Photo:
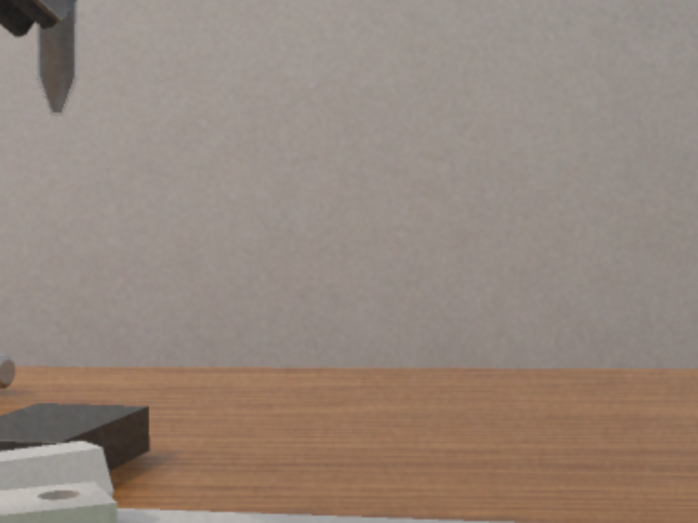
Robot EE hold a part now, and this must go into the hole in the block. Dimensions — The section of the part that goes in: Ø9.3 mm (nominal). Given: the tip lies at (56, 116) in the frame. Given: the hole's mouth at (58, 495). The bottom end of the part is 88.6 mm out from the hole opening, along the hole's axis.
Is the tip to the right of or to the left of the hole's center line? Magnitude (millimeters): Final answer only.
1.8 mm right
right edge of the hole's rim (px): (80, 493)
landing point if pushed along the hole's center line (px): (66, 493)
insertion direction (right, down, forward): [0.01, 1.00, 0.08]
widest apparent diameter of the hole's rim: 43 px
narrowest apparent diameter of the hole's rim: 9 px
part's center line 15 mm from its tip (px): (56, 50)
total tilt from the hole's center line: 3 degrees
